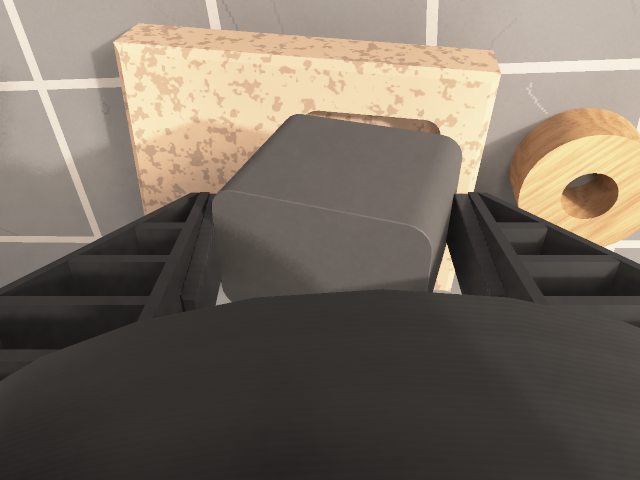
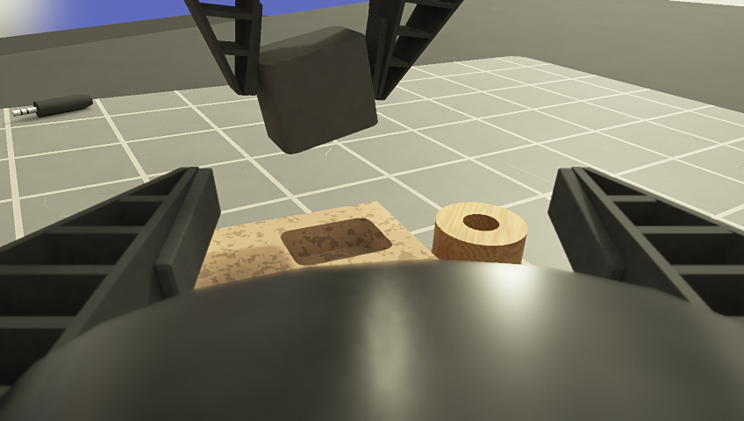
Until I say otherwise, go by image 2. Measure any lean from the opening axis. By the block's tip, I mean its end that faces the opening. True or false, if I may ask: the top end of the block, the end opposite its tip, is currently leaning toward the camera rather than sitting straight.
True
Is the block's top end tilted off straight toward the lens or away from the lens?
Toward the lens, 5 degrees.
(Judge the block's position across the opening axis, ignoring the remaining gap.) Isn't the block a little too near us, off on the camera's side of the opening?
No
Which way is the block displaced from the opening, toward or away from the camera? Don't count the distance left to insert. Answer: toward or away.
away
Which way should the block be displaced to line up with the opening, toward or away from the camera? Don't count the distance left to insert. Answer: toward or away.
toward
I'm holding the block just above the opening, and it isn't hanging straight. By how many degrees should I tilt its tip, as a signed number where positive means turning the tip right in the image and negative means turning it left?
-11°
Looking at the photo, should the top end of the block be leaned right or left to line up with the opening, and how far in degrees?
Right, 11°
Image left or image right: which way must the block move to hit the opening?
Image right
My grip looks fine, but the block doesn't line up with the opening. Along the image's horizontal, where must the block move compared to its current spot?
To the right of it.
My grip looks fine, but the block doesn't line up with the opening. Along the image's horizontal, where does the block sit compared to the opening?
To the left of it.
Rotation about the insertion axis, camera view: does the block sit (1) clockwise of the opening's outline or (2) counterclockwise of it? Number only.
2
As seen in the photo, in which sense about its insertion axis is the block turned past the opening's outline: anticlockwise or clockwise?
anticlockwise
